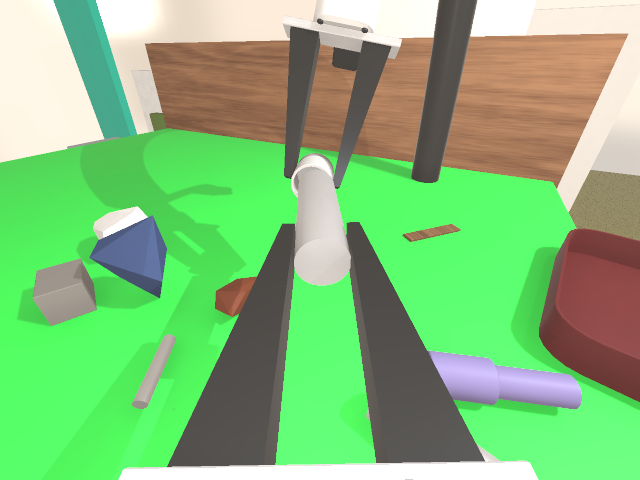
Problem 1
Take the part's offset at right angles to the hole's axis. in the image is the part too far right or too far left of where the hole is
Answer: too far right
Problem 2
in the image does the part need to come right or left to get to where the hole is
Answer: left
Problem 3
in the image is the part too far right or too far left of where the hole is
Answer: too far right
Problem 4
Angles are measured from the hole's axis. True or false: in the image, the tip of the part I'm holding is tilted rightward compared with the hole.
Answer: False
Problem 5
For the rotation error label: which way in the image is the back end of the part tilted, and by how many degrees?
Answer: Right, 7°
